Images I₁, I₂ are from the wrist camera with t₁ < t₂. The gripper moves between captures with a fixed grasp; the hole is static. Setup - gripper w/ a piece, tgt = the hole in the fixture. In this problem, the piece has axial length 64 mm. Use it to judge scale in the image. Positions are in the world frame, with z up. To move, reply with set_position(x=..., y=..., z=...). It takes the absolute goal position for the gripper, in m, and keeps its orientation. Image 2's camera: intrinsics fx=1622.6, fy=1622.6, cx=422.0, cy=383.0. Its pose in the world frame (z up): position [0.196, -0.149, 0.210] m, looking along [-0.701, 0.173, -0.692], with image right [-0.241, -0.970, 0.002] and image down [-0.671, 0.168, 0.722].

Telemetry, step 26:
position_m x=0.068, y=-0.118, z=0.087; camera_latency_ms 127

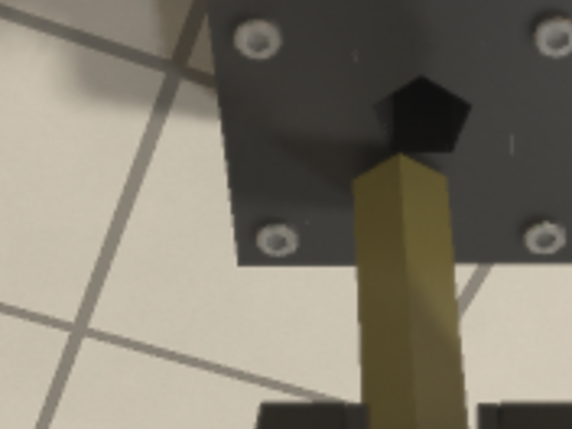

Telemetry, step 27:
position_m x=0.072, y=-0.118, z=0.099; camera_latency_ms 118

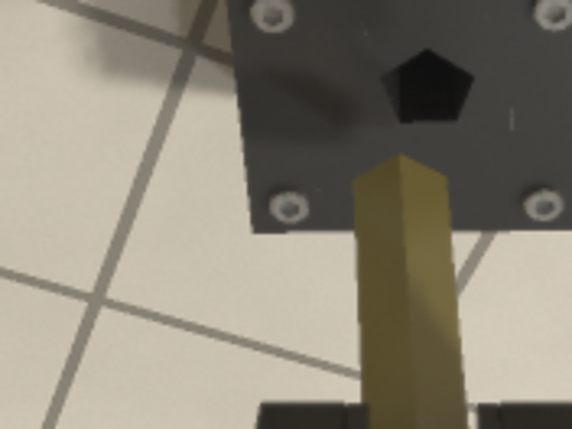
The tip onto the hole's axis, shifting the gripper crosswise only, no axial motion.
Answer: set_position(x=0.077, y=-0.123, z=0.099)
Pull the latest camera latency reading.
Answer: 118 ms
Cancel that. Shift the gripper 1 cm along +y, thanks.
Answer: set_position(x=0.072, y=-0.108, z=0.099)
